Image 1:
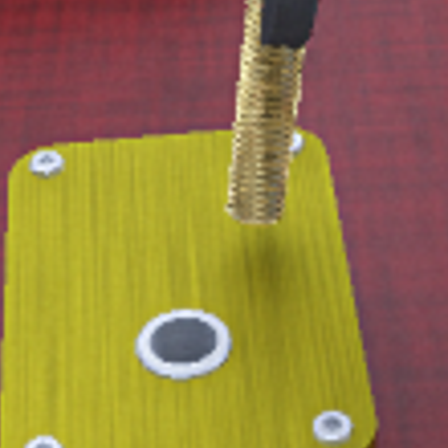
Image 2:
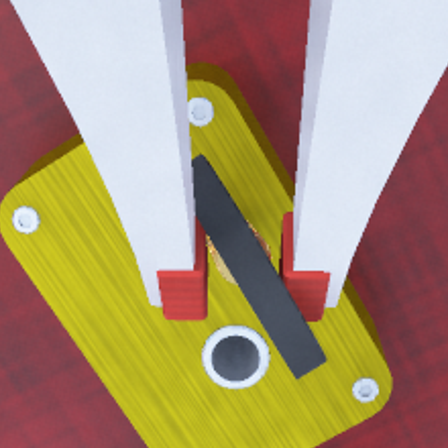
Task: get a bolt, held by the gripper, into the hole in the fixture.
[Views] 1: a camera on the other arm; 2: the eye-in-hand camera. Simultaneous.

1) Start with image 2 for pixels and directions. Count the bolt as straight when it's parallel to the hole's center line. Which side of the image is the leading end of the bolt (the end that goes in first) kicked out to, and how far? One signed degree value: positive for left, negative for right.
4°
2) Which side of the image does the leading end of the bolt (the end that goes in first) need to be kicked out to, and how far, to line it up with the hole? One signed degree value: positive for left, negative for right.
-4°
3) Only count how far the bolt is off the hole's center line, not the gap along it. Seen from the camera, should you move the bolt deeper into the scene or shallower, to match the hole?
Deeper
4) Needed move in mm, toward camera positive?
-23.0 mm
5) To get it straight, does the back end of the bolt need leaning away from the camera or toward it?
Away from the camera
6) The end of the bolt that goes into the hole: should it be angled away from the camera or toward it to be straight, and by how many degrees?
Toward the camera, 9°
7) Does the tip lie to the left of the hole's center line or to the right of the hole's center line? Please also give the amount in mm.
2.0 mm left
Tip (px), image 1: (255, 211)
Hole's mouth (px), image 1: (183, 340)
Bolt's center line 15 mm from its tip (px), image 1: (266, 115)
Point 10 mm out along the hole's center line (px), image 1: (177, 281)
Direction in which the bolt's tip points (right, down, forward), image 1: [-0.09, 0.83, 0.55]
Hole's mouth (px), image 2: (235, 358)
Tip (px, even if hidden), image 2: (228, 235)
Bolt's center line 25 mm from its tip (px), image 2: (239, 252)
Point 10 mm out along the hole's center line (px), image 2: (235, 379)
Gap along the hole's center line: 3.4 mm
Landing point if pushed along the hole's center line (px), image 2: (228, 230)
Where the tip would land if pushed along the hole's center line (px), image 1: (256, 230)
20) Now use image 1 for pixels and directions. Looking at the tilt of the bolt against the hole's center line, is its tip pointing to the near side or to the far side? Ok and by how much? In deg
5 degrees to the near side
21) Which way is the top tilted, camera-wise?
Away from the camera.
